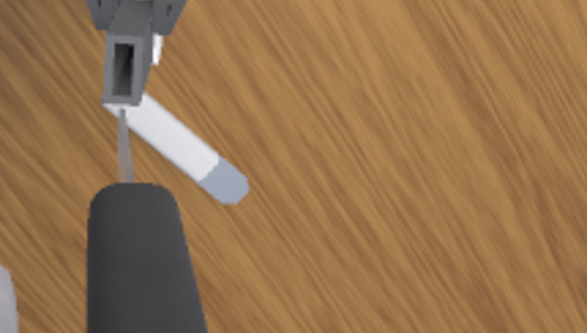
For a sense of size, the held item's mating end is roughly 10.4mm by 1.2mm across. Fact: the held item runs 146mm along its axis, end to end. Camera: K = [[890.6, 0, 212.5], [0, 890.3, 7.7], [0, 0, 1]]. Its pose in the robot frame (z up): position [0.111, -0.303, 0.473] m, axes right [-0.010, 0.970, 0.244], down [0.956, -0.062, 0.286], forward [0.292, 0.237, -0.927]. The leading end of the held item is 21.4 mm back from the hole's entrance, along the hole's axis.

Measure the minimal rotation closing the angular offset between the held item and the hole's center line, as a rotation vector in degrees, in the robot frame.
[9, 5, 1]
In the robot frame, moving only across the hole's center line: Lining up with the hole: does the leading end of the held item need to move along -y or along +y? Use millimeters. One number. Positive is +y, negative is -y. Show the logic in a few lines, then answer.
Move right ≈ -3.4 mm, along [0.32, 0.91, 0.26]
Move to the far side ≈ -3.7 mm, along [0.95, -0.32, -0.07]
y: -3.4 × 0.91 + -3.7 × -0.32 = -1.9 mm
Answer: -1.9
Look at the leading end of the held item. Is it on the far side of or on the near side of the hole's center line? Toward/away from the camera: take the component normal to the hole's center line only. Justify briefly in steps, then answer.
Leading end at (120, 121), hole at (122, 70)
Gap along the axis ≈ 21.4 mm
Pushed straight in, it lands at (131, 87)
Its miss has a component of 13.5 px to the far side
Scale that way ≈ 3.7 px/mm
Offset = 13.5 / 3.7 = 3.6 mm
Answer: far side
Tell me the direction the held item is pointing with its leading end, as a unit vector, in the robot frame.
[0.10, 0.11, -0.99]
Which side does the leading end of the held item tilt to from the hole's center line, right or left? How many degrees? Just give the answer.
left, 7 degrees
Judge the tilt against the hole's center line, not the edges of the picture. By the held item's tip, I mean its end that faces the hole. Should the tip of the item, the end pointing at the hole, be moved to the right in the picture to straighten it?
Yes
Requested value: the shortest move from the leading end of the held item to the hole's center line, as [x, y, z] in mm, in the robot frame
[-4.6, -1.9, -0.6]
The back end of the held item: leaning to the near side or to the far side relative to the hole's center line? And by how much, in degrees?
near side, 8 degrees
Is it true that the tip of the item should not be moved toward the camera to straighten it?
No
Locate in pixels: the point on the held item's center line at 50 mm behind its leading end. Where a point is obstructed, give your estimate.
(129, 210)
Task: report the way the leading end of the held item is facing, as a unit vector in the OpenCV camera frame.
[-0.14, -0.19, 0.97]
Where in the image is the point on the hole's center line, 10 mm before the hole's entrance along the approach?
(117, 84)
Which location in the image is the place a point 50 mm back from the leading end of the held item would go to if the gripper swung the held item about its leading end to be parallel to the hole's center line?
(83, 232)
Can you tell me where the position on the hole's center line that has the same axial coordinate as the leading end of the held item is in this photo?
(110, 102)
